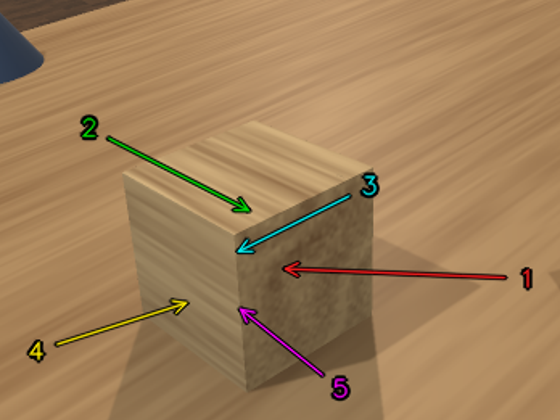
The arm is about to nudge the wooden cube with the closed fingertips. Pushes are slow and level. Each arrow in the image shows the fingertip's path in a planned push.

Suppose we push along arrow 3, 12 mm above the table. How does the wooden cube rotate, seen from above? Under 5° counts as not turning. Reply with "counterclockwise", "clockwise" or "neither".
counterclockwise
